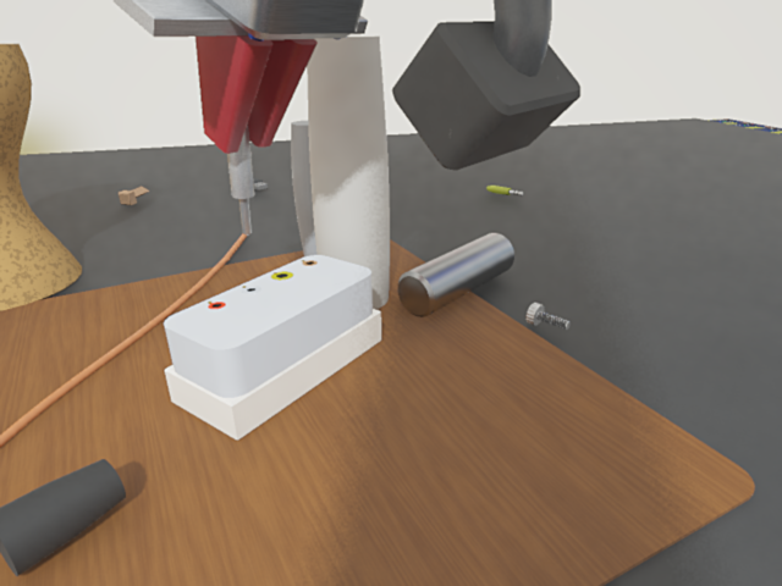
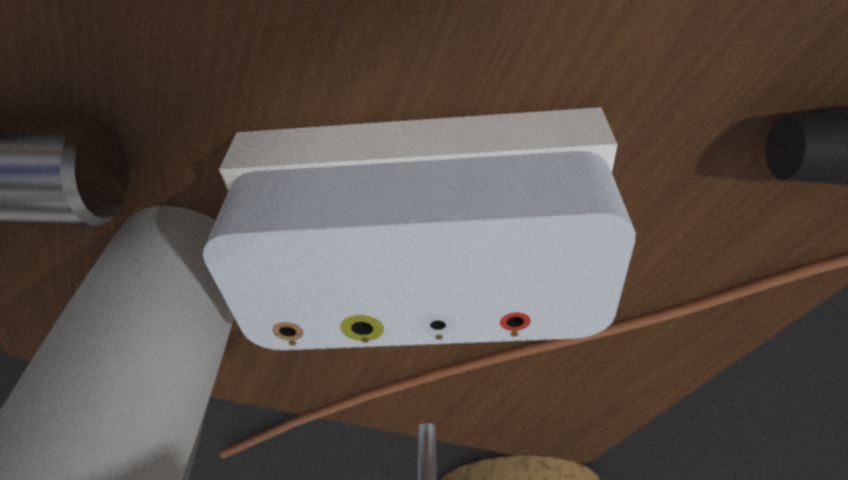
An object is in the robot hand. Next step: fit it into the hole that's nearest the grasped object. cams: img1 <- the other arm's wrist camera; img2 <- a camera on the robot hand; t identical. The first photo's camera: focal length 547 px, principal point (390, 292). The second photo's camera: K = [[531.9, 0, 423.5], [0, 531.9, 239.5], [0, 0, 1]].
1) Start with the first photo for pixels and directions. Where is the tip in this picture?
(247, 233)
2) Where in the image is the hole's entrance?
(251, 289)
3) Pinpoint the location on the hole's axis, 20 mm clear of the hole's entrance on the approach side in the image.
(245, 249)
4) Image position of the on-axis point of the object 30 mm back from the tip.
(240, 167)
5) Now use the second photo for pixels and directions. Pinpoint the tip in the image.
(426, 425)
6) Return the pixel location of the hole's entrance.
(437, 325)
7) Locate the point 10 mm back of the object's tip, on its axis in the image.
(426, 469)
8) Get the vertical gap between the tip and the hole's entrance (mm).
26.6 mm
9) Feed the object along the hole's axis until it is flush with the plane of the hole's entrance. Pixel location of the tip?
(427, 327)
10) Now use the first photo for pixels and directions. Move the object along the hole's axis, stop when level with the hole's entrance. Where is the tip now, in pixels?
(254, 287)
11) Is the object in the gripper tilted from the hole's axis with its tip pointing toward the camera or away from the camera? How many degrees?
Away, 4°
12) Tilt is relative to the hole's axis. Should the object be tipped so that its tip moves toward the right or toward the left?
Its tip should move toward the right.
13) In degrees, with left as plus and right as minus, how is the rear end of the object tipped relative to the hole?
-2°
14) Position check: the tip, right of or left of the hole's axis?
Right
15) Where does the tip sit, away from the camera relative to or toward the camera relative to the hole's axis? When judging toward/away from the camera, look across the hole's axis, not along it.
Away
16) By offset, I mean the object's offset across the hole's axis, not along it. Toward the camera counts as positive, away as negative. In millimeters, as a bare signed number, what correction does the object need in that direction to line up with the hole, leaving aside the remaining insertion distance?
2.5
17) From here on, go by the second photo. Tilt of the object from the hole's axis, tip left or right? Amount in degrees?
Left, 1°
